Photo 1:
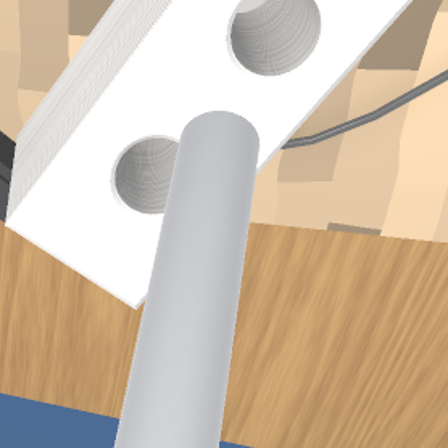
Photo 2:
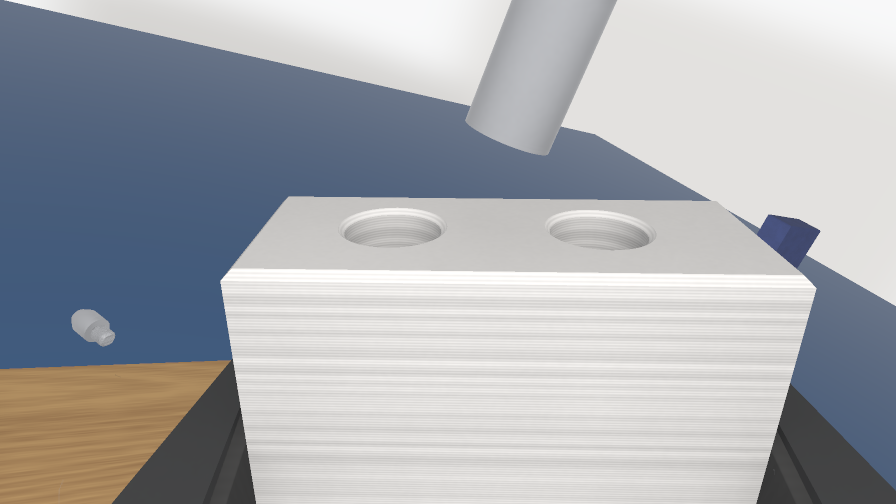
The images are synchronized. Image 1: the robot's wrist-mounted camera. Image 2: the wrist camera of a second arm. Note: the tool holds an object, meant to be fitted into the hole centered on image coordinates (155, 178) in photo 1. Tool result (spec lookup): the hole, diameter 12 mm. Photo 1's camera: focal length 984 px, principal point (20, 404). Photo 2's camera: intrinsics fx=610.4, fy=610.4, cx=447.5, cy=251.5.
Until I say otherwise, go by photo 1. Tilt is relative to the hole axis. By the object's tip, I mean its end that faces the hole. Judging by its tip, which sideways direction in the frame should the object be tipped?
Left

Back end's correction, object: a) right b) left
a

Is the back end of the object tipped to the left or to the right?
left

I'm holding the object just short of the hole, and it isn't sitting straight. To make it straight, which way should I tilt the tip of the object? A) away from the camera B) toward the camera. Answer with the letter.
A

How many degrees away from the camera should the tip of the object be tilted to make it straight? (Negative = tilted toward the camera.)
13.4°

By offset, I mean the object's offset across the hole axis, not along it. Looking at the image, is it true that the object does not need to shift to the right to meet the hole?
Yes

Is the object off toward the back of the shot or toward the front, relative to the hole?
Toward the front

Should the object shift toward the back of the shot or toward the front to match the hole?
Toward the back
